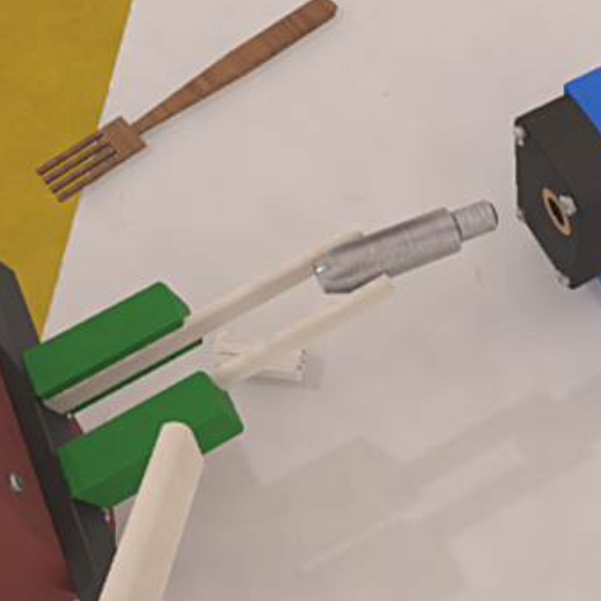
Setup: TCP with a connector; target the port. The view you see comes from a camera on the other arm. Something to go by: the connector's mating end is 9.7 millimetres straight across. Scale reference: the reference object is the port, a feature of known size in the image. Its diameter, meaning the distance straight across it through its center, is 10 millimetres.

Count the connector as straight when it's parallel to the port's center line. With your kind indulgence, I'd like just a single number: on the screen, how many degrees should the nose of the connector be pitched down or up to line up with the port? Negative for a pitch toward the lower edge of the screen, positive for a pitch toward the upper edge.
+5.8°
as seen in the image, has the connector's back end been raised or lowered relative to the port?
it's been raised.
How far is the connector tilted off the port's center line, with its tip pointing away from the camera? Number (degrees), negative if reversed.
5.8
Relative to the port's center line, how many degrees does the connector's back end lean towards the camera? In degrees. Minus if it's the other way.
5.8
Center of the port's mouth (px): (556,211)
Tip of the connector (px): (493,213)
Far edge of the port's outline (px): (552,213)
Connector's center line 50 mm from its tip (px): (334,273)
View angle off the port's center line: 74.6 degrees
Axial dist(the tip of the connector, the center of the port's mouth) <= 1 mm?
No
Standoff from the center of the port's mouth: 17.3 mm
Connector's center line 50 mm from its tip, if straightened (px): (341,290)
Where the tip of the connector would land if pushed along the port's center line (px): (542,188)
